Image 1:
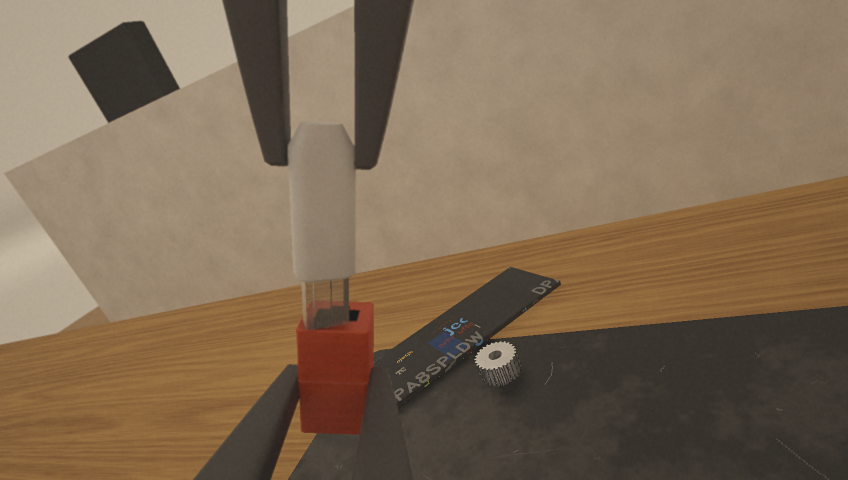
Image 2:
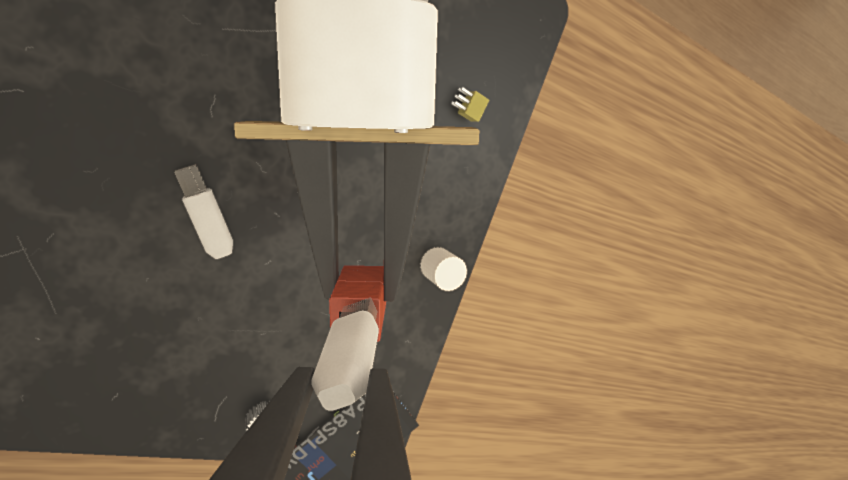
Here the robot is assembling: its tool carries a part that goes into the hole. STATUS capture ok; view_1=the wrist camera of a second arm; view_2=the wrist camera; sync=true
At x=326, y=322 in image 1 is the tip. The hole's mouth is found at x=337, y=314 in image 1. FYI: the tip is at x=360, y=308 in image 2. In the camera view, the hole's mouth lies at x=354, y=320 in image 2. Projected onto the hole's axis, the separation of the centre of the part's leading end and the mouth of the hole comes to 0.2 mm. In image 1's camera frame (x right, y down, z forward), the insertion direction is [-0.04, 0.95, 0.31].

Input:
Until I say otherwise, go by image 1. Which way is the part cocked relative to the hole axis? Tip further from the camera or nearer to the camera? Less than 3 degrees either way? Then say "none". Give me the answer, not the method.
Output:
none
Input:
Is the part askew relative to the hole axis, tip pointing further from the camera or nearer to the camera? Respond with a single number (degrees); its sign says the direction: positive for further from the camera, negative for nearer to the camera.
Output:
0
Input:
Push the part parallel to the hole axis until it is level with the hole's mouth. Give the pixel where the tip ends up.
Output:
x=326, y=323
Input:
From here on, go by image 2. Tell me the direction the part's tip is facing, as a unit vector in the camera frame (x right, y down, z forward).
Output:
[0.00, -0.32, 0.95]
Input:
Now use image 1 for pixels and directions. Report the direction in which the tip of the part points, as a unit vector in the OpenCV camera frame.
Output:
[-0.04, 0.95, 0.31]
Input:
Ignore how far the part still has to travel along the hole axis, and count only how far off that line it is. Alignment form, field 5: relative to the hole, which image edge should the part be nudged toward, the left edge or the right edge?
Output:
Right edge
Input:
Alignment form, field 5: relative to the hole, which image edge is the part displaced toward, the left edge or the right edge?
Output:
Left edge
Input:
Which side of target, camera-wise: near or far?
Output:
Near.
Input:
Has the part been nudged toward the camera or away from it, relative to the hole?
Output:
Toward it
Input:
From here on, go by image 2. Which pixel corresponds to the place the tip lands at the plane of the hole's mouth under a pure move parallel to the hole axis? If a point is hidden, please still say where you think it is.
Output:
x=360, y=308
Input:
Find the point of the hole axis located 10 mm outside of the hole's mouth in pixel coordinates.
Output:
x=351, y=333
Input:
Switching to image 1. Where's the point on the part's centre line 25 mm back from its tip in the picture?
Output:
x=324, y=237
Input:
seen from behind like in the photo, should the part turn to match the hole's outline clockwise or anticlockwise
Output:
clockwise
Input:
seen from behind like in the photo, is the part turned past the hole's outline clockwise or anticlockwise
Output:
anticlockwise
